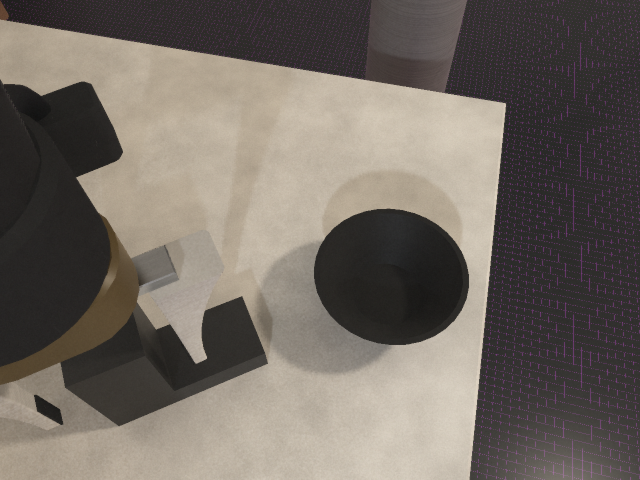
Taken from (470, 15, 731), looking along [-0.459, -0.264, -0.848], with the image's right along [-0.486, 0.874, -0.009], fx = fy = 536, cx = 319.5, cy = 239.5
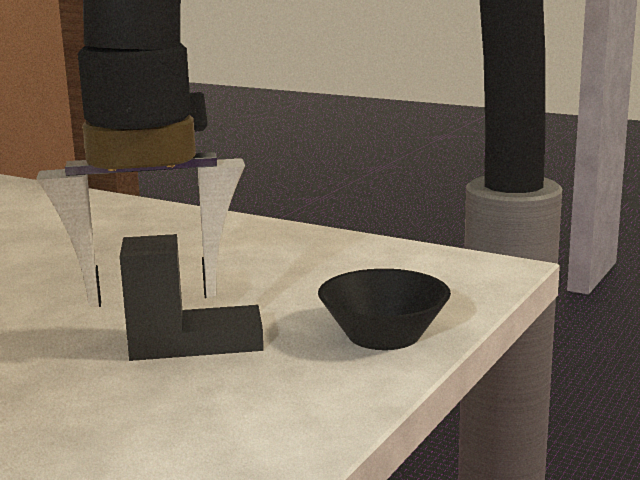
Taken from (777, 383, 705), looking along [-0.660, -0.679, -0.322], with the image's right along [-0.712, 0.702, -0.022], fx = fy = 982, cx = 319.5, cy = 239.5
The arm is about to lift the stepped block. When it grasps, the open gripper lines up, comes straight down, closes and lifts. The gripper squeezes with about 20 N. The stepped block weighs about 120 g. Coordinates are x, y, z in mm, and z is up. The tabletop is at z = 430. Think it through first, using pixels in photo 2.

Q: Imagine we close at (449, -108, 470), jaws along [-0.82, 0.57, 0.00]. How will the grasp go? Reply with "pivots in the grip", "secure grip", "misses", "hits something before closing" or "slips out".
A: Open fingertips: (101, 304) and (204, 296)
Their height above the table: 40 mm
Way in: clear.
The fingers overlap it by 32 mm from their tips.
Width at the pads: 35 mm
Once gripped, the pads press on it head-on.
Weight: about 120 g
Center of mass: (171, 305), 21 mm horizontally from the middle of where it's gripped
The pads can hold that.
Answer: secure grip
